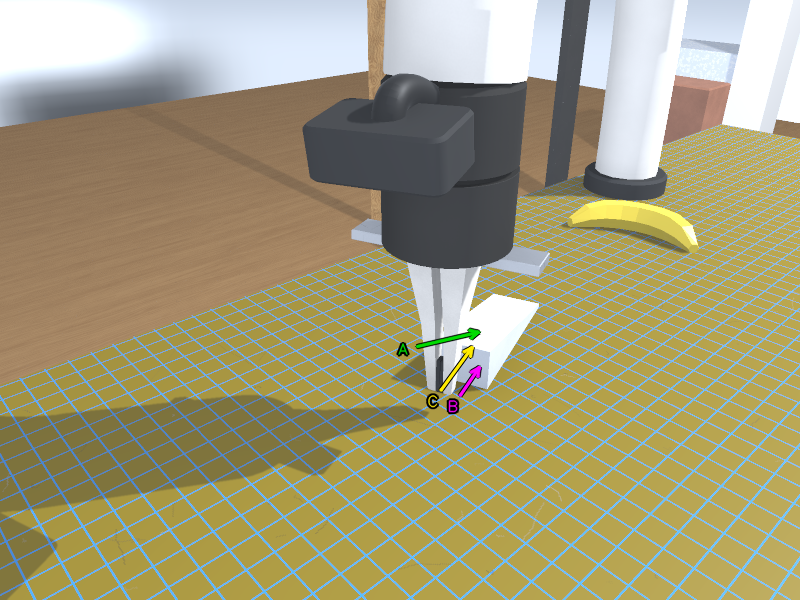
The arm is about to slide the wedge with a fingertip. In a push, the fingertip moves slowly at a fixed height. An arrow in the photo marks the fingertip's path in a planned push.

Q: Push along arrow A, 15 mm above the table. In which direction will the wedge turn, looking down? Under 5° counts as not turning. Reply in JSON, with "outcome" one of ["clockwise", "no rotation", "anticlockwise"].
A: {"outcome": "anticlockwise"}
